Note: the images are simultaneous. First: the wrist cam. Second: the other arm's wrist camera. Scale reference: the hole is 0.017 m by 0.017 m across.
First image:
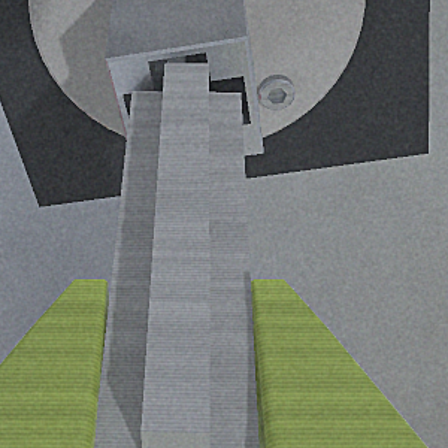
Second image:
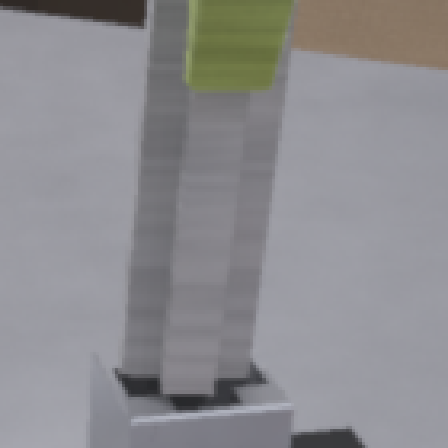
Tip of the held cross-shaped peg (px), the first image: (186, 109)
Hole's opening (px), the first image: (187, 109)
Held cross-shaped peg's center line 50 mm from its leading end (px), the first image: (177, 412)
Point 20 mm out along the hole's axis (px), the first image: (187, 199)
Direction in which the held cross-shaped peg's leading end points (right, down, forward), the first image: [0.02, -0.68, 0.73]
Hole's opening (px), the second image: (189, 376)
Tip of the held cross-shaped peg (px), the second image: (182, 365)
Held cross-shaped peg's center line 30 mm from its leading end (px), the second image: (209, 112)
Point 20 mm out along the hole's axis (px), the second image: (200, 212)
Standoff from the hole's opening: 1.5 mm
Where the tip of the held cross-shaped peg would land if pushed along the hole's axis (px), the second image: (181, 377)
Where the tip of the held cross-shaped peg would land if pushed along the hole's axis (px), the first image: (186, 103)
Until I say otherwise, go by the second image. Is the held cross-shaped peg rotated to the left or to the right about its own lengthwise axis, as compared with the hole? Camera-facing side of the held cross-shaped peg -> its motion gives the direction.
Left
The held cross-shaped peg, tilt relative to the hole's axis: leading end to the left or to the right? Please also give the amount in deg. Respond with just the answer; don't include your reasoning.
Left, 2.4°
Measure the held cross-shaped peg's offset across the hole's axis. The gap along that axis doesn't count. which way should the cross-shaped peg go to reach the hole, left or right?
right
